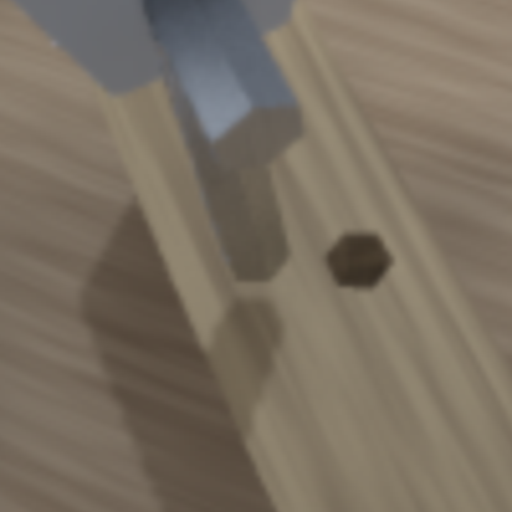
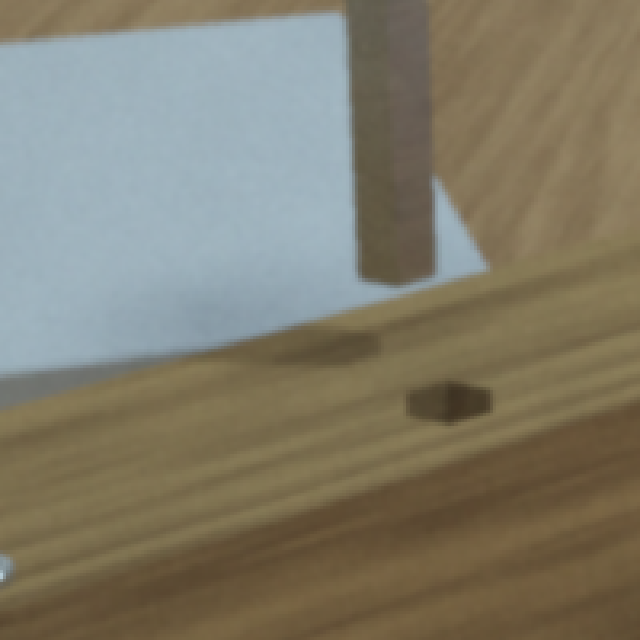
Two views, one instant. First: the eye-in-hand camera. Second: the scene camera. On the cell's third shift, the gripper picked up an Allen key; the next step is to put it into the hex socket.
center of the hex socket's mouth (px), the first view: (358, 260)
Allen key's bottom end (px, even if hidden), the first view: (256, 255)
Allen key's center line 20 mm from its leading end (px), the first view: (231, 171)
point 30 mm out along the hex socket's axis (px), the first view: (339, 135)
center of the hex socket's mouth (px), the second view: (448, 402)
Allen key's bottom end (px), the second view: (397, 271)
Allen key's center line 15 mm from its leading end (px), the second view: (391, 125)
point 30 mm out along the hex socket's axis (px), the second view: (438, 104)
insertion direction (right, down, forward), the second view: [-0.03, 0.91, 0.41]
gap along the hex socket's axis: 8.4 mm
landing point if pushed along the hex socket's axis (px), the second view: (400, 350)
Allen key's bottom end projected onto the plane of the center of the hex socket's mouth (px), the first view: (265, 285)

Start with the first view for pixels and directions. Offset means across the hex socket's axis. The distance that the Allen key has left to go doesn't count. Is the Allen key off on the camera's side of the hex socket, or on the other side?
the camera's side

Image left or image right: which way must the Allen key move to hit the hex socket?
Image right

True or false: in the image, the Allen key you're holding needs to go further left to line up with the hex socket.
False
